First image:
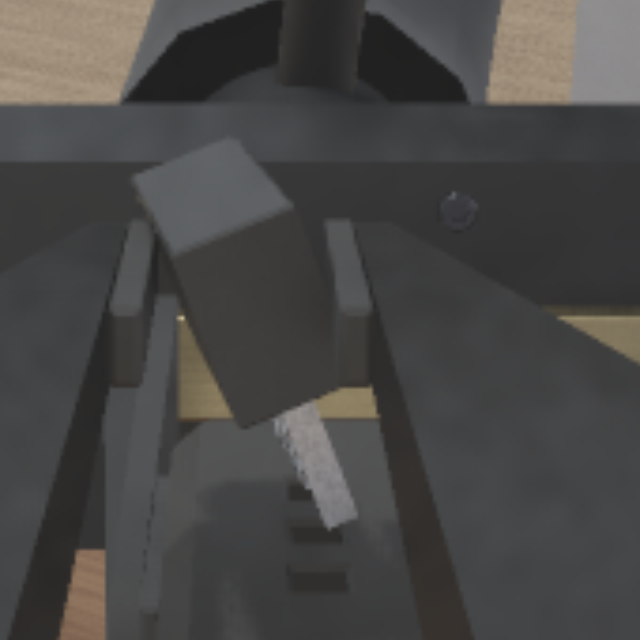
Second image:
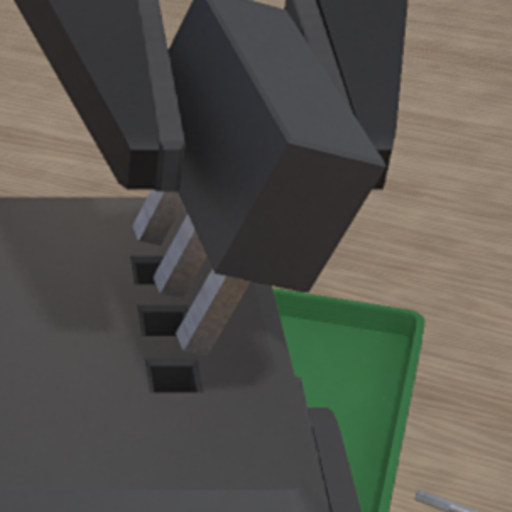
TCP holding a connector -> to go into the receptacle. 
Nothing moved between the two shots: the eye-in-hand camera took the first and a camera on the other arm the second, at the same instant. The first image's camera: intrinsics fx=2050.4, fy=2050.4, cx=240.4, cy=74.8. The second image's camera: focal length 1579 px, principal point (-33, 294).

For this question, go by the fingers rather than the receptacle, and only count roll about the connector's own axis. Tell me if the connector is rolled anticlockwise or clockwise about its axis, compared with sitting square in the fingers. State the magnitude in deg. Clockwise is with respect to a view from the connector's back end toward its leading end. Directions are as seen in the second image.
Anticlockwise, 10°
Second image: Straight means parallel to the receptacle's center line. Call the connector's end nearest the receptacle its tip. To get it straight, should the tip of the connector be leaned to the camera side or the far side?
Lean it 4° to the far side.
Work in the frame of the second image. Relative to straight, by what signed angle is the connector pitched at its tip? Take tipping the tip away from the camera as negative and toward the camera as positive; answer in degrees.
+4°
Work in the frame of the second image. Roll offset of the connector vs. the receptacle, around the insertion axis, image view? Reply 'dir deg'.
ccw 10
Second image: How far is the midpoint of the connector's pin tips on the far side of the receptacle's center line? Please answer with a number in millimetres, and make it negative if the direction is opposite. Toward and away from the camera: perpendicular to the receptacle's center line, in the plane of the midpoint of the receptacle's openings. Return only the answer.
-0.4
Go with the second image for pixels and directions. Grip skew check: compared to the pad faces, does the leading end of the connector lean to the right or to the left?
Left
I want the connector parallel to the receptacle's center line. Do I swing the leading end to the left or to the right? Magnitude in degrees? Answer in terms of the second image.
Right, 20°
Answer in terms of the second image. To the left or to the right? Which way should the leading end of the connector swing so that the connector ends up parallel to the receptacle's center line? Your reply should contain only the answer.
Right
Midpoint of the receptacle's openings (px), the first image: (316, 530)
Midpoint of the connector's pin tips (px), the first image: (317, 477)
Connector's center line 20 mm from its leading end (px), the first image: (223, 238)
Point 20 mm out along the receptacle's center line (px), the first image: (318, 275)
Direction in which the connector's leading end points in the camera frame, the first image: [0.35, 0.91, 0.21]
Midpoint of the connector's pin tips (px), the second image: (168, 287)
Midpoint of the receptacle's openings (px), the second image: (164, 320)
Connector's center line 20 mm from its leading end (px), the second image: (266, 107)
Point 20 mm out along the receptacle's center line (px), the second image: (182, 136)
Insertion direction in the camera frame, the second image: [0.00, 0.80, 0.60]
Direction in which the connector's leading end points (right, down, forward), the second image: [-0.35, 0.76, 0.55]
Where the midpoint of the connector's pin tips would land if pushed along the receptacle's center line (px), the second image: (164, 323)
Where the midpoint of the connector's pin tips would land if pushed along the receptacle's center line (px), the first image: (316, 528)
